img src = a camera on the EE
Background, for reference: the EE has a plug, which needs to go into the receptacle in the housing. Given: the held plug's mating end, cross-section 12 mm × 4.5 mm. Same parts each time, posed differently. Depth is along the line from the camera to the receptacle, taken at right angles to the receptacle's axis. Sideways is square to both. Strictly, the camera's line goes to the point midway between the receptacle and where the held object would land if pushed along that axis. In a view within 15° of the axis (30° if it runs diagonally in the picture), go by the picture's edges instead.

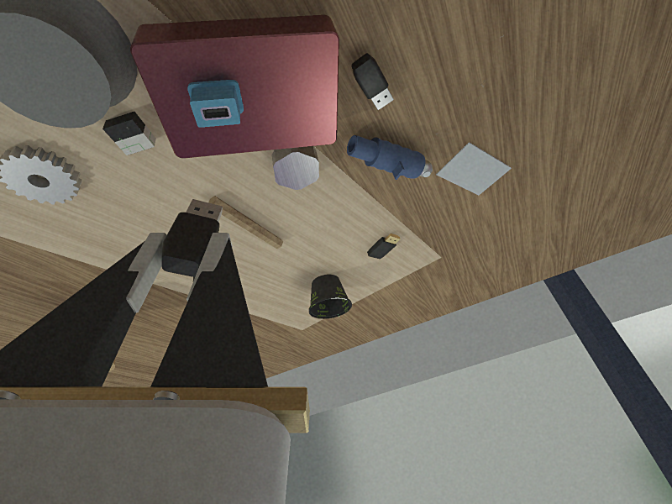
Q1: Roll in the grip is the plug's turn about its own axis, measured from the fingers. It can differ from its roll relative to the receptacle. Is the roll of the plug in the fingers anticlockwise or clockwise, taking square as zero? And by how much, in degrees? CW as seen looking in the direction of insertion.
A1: Clockwise, 18°
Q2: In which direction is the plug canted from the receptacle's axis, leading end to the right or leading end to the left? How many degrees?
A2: Right, 13°
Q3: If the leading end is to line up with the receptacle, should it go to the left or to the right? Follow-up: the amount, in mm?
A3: Right, 1.6 mm

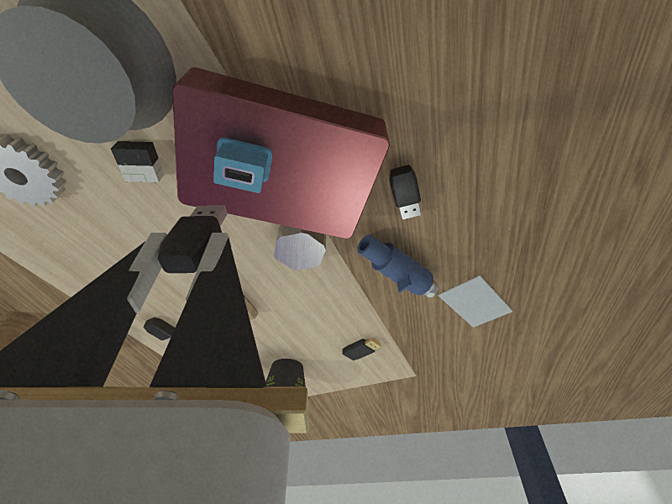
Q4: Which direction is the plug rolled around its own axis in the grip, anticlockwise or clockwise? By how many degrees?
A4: Anticlockwise, 4°
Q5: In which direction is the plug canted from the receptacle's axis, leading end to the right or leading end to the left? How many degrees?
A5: Right, 6°
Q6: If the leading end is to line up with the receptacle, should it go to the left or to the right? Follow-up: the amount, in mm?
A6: Right, 4.5 mm

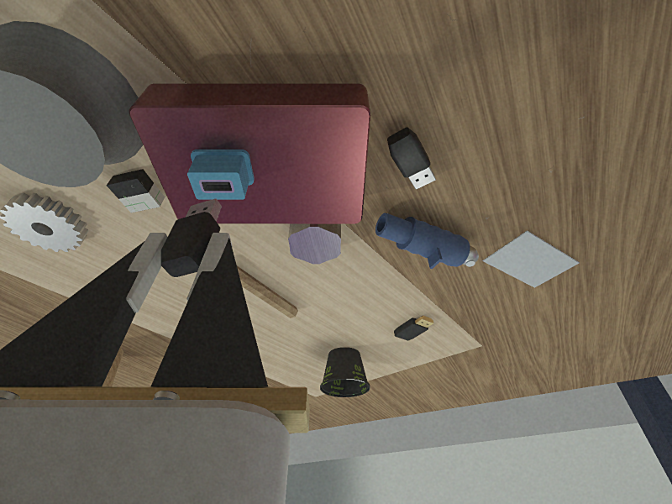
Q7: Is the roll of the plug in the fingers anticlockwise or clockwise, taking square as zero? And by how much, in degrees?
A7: Anticlockwise, 18°
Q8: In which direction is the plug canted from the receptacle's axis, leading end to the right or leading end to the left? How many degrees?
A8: Right, 1°
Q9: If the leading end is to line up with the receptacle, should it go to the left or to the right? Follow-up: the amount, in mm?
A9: Right, 1.3 mm

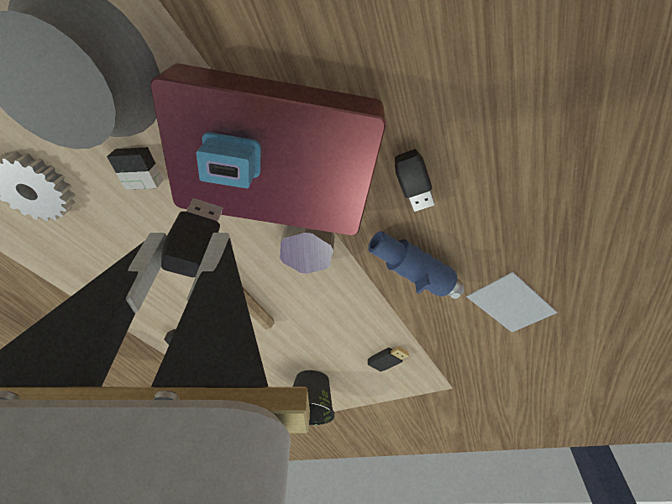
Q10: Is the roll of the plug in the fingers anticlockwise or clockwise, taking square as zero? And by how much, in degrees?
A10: Clockwise, 23°
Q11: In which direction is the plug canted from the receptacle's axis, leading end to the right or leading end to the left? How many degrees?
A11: Left, 3°

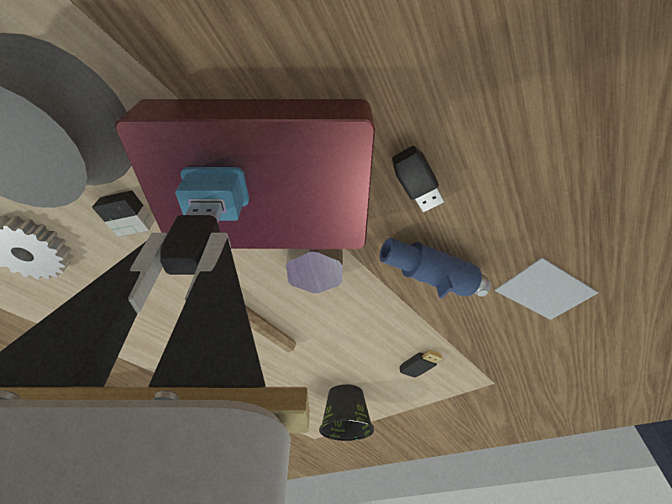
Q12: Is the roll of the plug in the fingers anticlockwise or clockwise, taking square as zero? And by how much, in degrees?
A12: 0°
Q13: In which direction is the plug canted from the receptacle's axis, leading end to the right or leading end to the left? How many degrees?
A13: 0°
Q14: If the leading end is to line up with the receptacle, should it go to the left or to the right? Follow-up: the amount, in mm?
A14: 0.0 mm

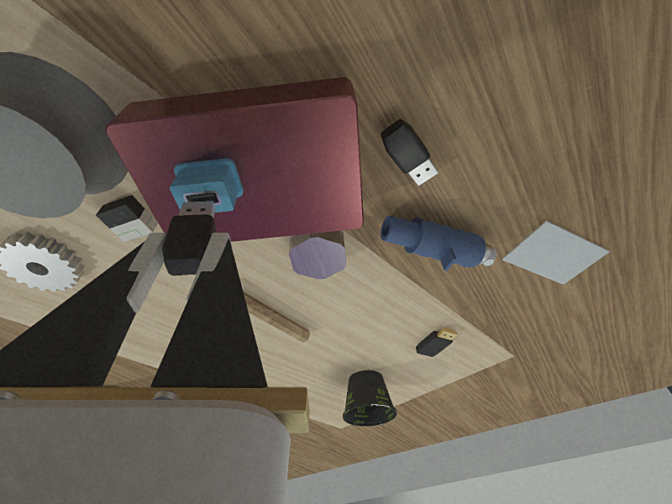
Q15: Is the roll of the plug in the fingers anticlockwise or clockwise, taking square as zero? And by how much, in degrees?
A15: Clockwise, 3°
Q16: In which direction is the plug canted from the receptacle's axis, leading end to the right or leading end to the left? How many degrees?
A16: Left, 5°
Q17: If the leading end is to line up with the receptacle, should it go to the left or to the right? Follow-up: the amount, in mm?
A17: Right, 0.2 mm

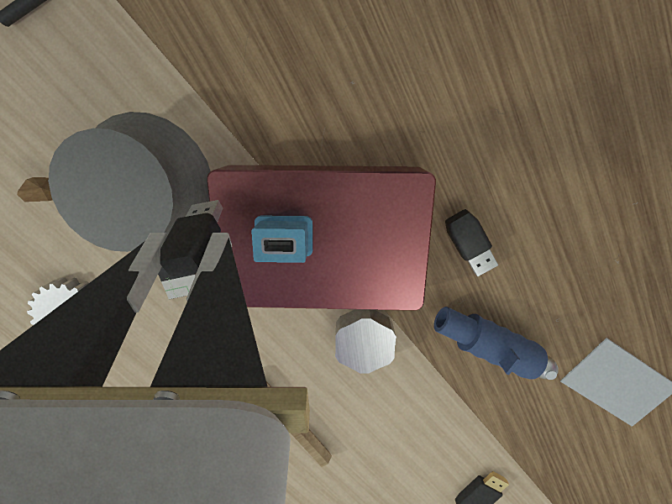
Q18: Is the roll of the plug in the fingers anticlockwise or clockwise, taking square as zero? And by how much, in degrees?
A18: Anticlockwise, 12°
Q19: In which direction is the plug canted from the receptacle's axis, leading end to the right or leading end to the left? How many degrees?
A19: Left, 1°
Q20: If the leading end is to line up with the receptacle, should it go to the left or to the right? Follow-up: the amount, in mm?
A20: Right, 28.3 mm

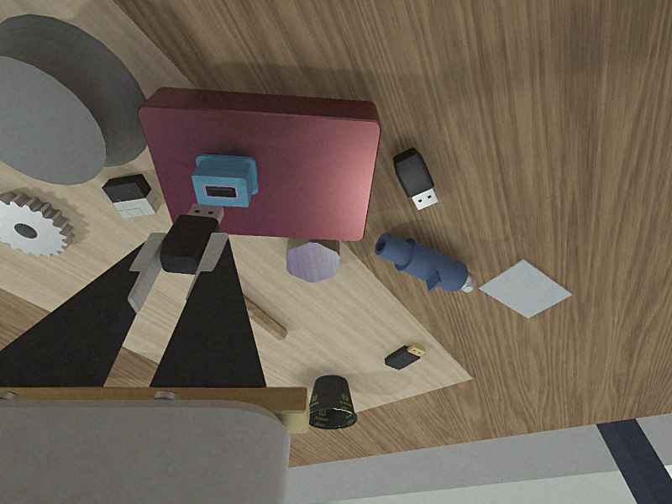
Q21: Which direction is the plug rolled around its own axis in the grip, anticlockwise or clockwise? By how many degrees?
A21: Clockwise, 6°
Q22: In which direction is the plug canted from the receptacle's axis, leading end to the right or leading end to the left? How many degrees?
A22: Right, 2°
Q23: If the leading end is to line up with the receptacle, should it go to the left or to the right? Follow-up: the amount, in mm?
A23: Right, 1.7 mm
